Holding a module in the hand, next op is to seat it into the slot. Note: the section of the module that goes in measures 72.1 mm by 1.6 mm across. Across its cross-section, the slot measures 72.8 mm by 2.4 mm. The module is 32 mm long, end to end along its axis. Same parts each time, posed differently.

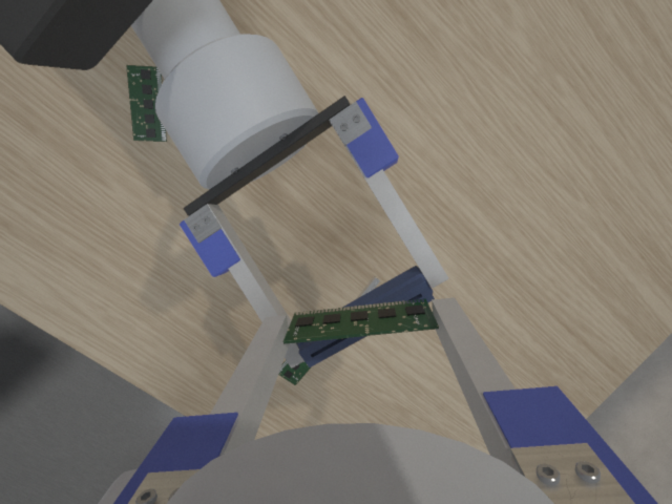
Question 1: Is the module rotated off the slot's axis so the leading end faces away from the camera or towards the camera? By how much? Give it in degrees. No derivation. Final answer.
3° away
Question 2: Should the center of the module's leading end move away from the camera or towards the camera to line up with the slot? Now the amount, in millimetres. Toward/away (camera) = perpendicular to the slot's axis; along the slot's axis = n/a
13.8 mm away
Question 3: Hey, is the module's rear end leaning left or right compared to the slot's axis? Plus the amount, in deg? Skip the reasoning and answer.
3° left
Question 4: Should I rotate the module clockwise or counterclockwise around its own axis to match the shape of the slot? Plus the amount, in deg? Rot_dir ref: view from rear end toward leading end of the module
24° counterclockwise
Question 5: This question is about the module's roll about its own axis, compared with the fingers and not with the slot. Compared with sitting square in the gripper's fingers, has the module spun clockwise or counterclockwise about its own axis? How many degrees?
0°
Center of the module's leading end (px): x=359, y=306
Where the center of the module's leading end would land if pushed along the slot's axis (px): x=359, y=304
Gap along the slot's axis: 2.5 mm

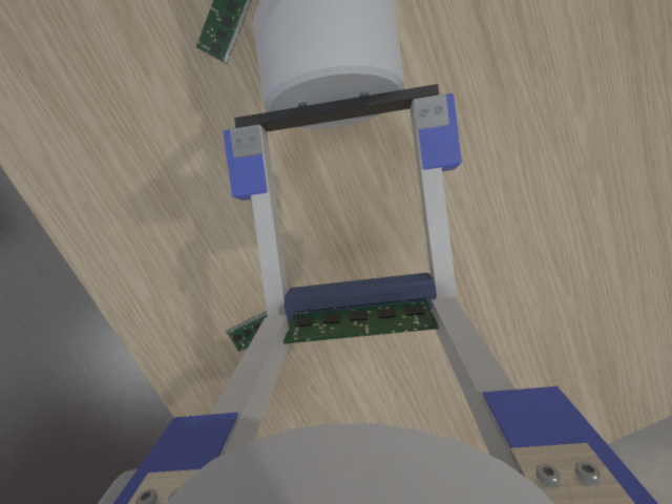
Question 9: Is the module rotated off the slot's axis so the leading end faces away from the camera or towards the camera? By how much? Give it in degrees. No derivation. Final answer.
0°
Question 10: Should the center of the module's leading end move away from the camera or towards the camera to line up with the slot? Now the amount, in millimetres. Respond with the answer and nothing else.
0.0 mm
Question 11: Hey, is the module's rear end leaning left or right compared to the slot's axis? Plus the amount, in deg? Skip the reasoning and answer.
0°
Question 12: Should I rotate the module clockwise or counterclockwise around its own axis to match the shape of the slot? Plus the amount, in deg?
0°
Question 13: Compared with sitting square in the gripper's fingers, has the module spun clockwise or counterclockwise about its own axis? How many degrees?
0°
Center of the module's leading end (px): x=359, y=306
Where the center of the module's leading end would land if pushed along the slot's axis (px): x=359, y=306
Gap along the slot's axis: 0.1 mm

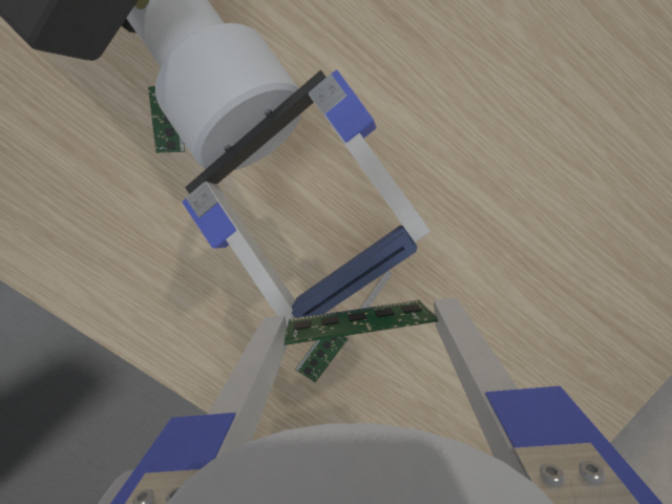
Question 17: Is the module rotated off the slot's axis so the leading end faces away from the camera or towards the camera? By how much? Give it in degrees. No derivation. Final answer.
6° away
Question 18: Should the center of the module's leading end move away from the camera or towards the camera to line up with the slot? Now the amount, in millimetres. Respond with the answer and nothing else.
10.1 mm towards
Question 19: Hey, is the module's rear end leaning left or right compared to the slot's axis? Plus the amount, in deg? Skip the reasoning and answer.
7° right
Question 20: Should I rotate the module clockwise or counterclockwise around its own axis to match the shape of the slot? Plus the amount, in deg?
29° counterclockwise
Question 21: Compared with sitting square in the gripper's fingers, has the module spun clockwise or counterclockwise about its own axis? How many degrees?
0°
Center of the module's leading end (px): x=354, y=310
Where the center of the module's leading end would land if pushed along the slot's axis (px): x=355, y=299
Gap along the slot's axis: 16.7 mm

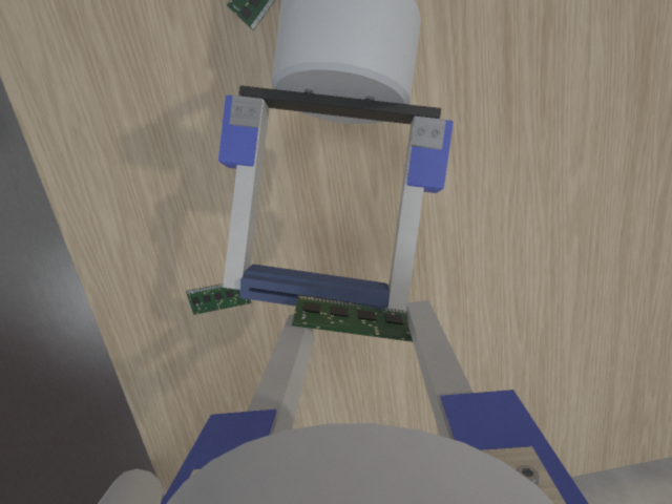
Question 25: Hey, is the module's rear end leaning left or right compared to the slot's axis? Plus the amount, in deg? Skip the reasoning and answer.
5° right
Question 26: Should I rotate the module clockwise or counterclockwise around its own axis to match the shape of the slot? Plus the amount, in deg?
2° counterclockwise
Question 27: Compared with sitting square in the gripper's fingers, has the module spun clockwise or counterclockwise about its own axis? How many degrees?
17° clockwise
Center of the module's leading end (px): x=363, y=305
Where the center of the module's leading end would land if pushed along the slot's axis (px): x=363, y=303
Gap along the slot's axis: 3.6 mm
